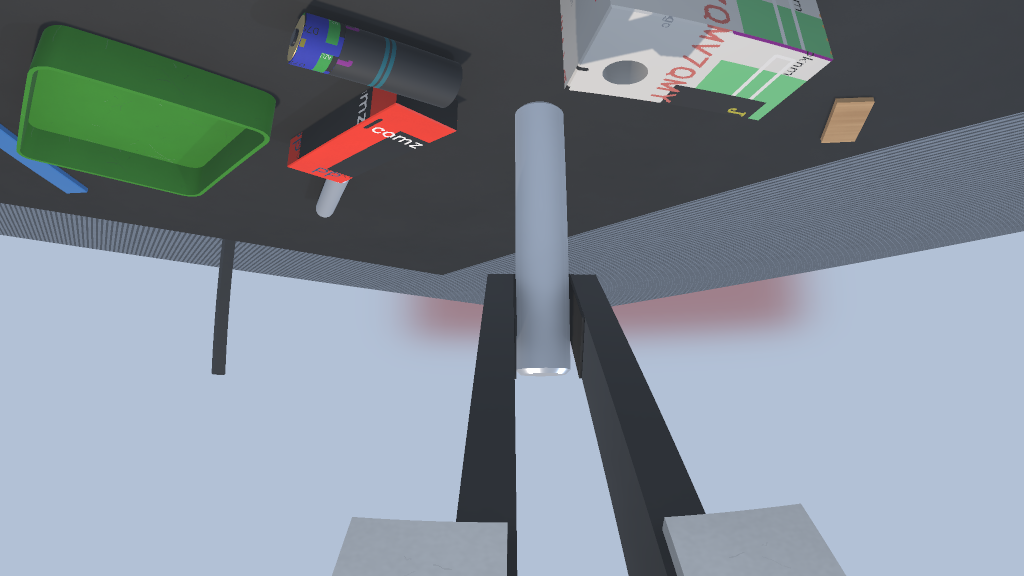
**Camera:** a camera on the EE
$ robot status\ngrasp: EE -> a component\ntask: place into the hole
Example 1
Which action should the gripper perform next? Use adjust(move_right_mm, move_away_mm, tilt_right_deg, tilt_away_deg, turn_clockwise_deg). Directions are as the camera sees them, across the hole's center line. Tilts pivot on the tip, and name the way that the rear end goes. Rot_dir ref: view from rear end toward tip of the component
adjust(26.2, 9.0, 0, 1, 0)
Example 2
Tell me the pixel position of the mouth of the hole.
(625, 72)
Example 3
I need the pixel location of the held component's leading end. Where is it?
(539, 111)
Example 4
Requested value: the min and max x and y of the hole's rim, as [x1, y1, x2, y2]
[602, 60, 648, 84]
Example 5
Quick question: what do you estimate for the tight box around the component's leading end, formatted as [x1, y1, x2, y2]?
[519, 101, 558, 121]
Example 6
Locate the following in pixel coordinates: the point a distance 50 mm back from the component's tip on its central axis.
(542, 282)
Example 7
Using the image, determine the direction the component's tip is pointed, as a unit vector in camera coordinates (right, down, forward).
[0.00, -0.98, 0.21]
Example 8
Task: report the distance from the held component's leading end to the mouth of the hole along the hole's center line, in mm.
17.6 mm
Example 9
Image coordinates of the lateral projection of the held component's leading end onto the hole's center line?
(630, 122)
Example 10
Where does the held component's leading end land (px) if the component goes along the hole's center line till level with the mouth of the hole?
(537, 61)
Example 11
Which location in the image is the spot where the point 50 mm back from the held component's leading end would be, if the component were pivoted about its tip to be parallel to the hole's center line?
(542, 283)
